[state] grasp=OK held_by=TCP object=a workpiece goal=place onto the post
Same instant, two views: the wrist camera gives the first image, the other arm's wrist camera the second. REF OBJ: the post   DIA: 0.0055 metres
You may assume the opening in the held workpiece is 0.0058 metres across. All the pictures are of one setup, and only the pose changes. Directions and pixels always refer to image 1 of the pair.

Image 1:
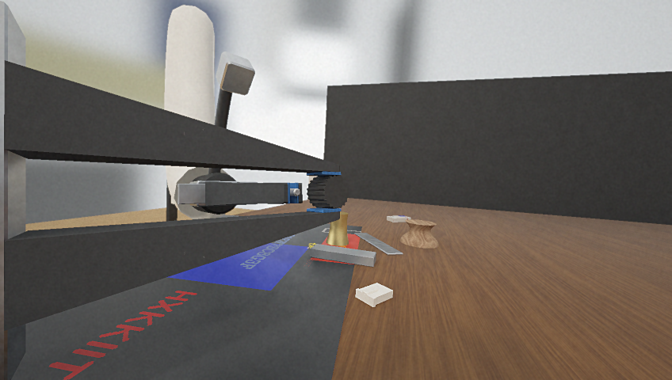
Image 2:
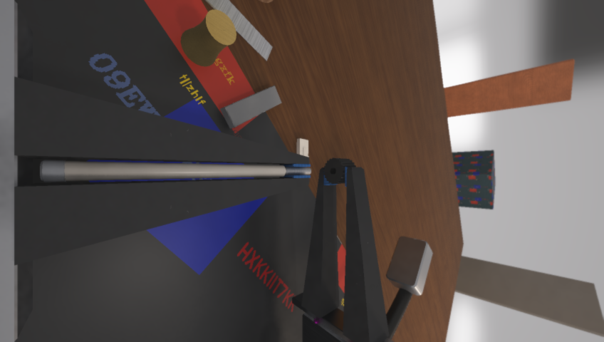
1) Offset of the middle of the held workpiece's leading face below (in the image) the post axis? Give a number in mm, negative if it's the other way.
0.0
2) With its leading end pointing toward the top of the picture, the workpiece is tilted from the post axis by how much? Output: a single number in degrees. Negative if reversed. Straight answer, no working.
0
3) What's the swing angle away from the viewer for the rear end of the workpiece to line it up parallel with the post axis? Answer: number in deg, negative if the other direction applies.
0
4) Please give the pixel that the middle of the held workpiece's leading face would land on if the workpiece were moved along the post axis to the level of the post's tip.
(297, 192)

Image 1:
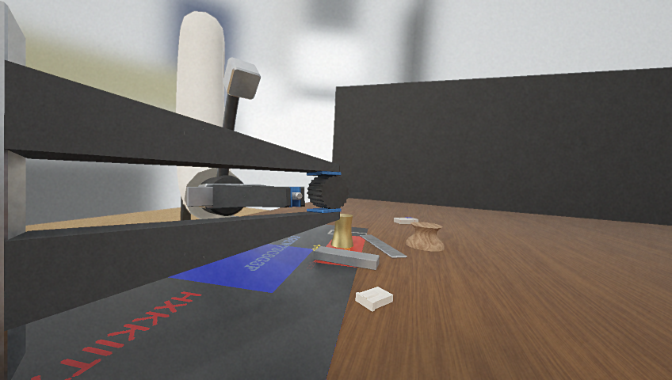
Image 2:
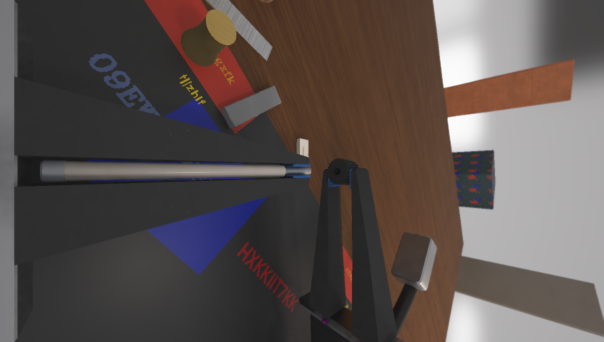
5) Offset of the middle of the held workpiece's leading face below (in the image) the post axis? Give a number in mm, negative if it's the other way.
-3.2
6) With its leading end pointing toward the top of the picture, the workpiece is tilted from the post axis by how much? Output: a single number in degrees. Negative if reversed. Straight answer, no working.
3
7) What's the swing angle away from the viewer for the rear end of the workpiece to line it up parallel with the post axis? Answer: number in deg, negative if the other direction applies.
5
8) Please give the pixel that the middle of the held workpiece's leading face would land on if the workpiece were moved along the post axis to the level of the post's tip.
(299, 191)

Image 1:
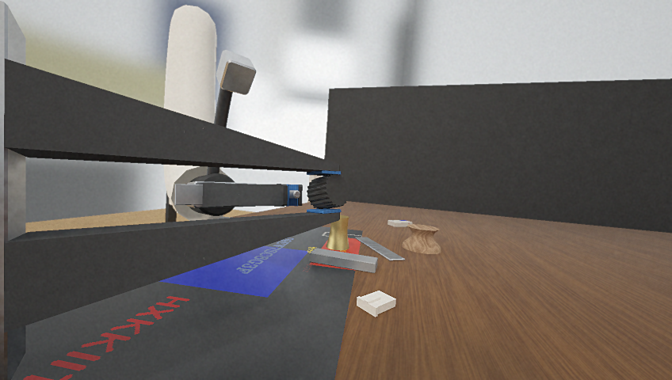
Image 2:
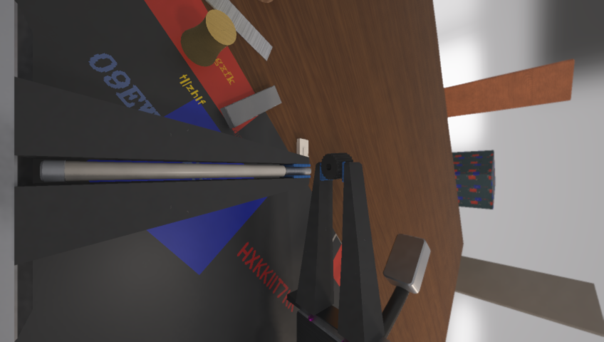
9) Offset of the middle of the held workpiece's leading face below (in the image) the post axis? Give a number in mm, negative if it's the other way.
-0.2
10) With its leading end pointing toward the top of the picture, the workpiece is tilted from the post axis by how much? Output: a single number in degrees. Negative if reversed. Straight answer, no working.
-9
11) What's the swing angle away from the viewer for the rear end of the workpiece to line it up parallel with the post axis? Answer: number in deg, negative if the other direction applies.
-5
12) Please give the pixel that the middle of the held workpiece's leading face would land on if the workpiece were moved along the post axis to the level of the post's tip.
(301, 194)

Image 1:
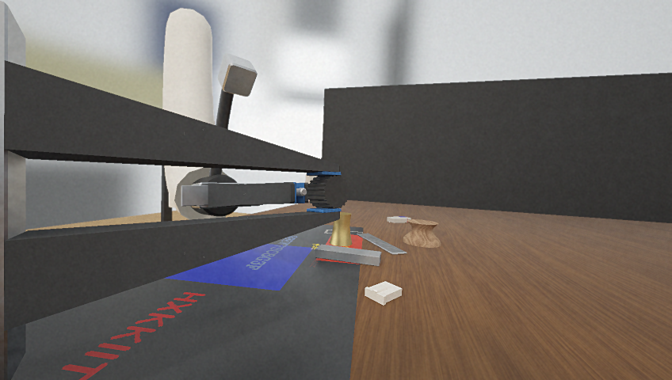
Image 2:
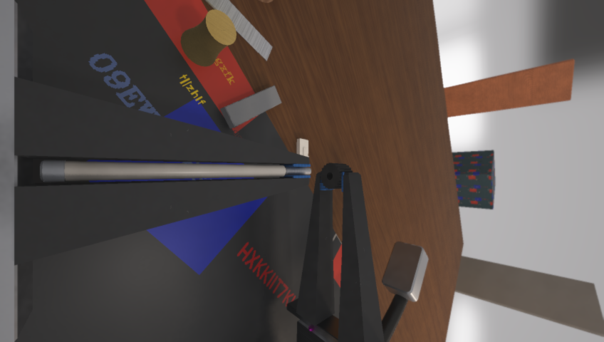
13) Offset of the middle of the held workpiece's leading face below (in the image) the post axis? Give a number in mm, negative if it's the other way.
0.5
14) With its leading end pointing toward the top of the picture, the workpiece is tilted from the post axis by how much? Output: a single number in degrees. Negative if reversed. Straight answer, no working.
1
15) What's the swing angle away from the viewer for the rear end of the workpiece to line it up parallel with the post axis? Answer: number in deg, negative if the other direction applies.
1
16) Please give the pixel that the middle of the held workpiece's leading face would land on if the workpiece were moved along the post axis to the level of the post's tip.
(299, 192)
